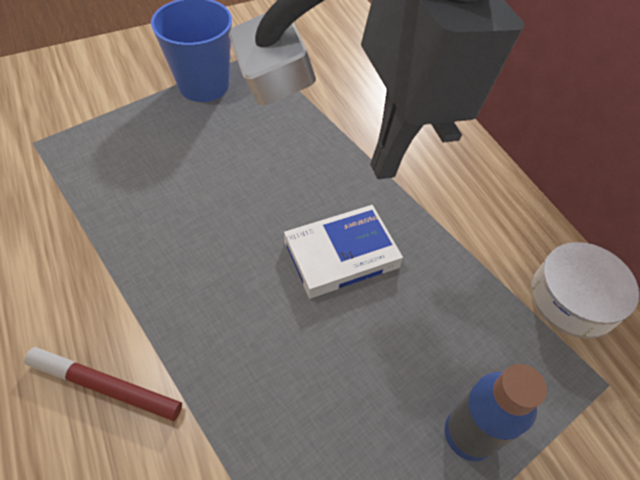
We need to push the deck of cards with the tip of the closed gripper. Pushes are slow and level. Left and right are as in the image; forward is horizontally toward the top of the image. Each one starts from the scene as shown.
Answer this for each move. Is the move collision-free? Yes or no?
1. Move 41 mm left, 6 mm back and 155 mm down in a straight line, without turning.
No
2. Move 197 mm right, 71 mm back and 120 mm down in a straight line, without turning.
No
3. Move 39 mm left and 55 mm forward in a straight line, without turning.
Yes
